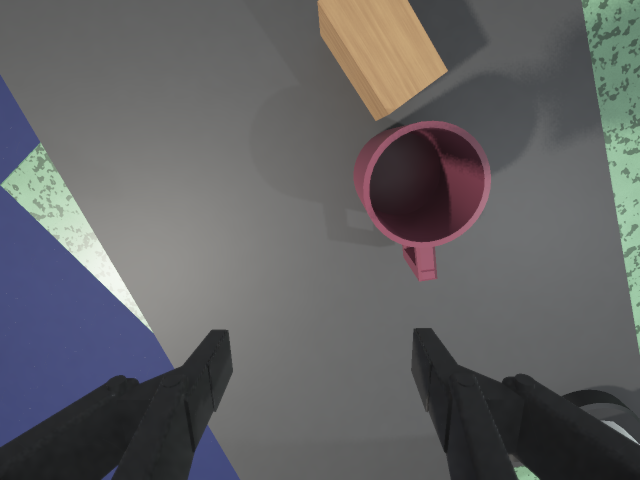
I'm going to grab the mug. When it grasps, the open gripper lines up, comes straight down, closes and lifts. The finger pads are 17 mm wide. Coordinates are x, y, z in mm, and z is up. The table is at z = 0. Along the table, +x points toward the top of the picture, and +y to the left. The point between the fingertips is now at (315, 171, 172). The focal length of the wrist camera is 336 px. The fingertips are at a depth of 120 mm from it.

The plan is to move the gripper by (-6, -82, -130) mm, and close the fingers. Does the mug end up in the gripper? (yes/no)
yes

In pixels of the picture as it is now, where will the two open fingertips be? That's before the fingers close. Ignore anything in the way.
(393, 255) and (483, 253)

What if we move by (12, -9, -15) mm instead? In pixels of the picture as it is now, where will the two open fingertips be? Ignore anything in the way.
(262, 302) and (429, 300)

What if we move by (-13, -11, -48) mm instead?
(279, 317) and (409, 315)

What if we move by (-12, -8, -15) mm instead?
(263, 354) and (422, 353)

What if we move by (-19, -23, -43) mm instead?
(303, 334) and (434, 333)

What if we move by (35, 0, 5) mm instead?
(218, 264) and (424, 261)

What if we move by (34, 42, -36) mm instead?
(153, 233) and (301, 231)

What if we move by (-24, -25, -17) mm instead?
(303, 377) and (457, 377)

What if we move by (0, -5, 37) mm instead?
(209, 436) and (466, 436)
